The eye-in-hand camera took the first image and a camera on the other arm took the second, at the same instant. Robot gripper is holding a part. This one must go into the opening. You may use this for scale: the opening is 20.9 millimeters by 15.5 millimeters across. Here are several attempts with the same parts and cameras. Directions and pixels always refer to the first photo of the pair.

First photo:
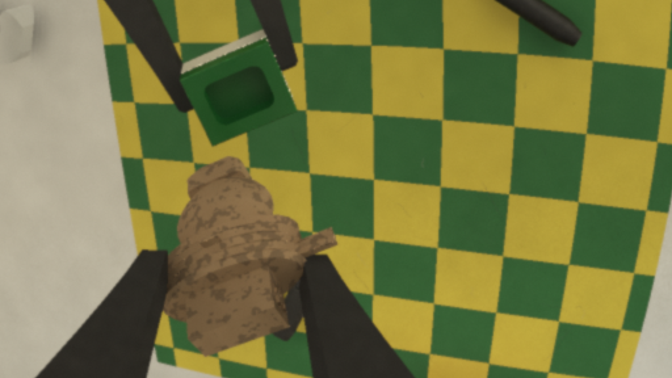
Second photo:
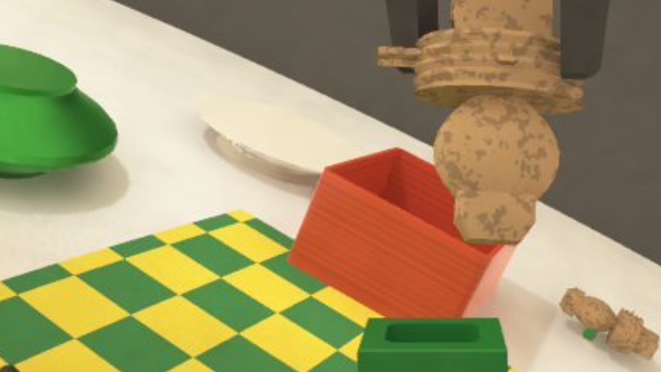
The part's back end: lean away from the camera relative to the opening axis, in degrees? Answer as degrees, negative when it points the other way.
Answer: +17
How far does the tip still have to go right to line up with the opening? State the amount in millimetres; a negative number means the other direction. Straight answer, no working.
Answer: +7
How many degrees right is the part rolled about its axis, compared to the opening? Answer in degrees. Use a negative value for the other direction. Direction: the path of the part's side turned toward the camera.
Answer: -3
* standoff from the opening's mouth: 18 mm

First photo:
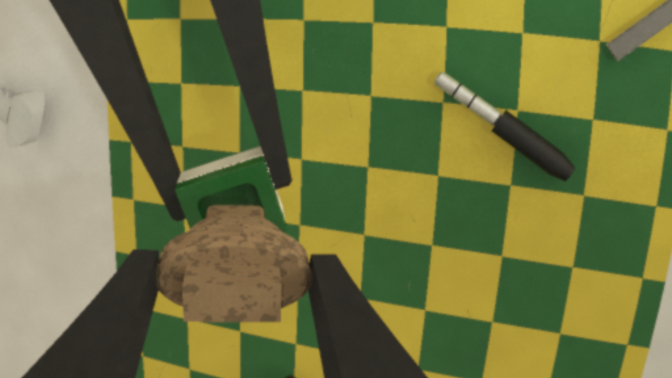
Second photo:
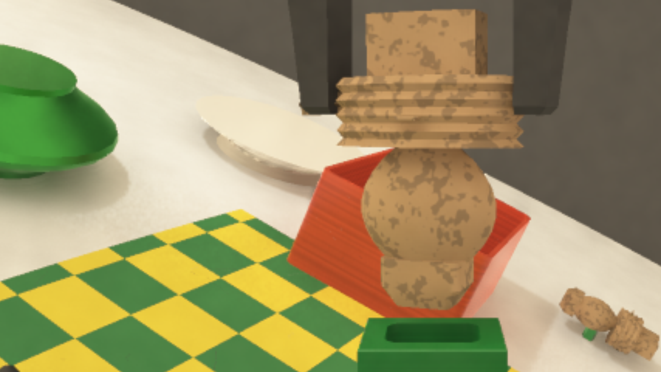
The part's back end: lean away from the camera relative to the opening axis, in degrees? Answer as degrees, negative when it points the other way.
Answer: 0
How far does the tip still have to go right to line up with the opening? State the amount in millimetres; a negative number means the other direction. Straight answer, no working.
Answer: -2
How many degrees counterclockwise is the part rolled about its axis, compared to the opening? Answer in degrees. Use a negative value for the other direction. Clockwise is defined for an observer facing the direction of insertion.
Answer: -19
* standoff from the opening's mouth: 6 mm
